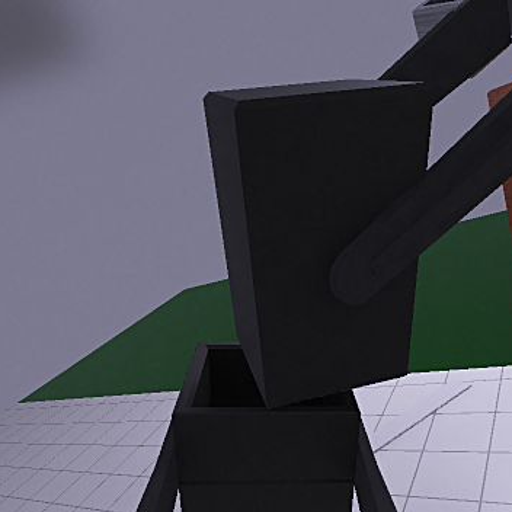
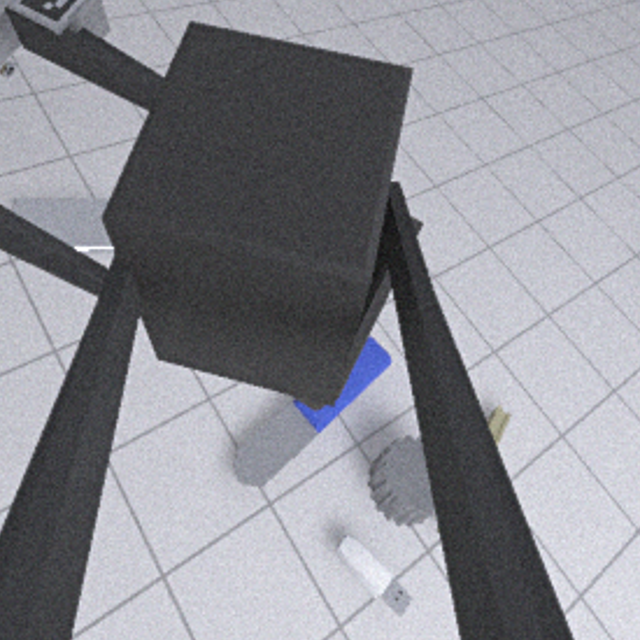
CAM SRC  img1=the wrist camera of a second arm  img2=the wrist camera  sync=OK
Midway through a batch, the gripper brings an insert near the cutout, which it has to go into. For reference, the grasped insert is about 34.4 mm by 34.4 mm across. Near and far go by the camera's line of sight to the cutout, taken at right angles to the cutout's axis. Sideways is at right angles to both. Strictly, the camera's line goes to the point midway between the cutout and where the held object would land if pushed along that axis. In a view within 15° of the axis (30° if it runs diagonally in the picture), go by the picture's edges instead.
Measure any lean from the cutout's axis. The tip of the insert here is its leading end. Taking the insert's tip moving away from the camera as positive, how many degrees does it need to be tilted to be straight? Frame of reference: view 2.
5.8°
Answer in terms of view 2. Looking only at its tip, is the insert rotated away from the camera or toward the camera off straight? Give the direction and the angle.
Toward the camera, 5.8°
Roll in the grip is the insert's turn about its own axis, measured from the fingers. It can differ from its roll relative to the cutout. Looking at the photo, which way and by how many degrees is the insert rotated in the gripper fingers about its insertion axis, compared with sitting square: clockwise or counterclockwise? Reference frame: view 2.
clockwise, 14.8°
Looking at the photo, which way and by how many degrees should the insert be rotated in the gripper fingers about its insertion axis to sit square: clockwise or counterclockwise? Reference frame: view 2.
counterclockwise, 14.8°
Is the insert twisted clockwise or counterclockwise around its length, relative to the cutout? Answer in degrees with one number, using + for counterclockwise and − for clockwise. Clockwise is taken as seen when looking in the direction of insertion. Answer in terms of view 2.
14.1
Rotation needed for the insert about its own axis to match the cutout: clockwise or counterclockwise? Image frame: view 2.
clockwise
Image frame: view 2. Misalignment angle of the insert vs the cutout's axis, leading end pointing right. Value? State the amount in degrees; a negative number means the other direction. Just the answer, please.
8.3
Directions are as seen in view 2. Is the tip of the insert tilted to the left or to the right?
The tip is tilted to the right.
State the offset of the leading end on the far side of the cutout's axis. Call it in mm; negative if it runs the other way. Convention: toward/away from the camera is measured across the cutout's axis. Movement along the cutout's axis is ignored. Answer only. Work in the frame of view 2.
-12.3
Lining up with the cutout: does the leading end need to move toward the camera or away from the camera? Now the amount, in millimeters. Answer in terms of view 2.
away, 12.3 mm
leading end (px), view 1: (314, 357)
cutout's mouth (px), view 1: (267, 371)
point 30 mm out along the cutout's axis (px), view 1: (266, 258)
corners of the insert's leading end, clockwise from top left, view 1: (242, 340), (347, 319), (400, 377), (271, 408)
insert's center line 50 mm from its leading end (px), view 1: (307, 150)
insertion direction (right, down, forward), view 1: [-0.01, 0.91, 0.41]
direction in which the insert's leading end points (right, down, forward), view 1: [0.07, 0.84, 0.54]
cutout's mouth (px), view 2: (297, 254)
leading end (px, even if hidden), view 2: (268, 299)
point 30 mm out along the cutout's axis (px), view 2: (318, 208)
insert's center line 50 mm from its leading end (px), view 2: (269, 173)
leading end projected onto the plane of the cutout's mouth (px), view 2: (266, 304)
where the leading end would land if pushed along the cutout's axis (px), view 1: (314, 372)
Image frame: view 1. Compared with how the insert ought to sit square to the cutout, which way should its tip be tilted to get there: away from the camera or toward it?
Toward it
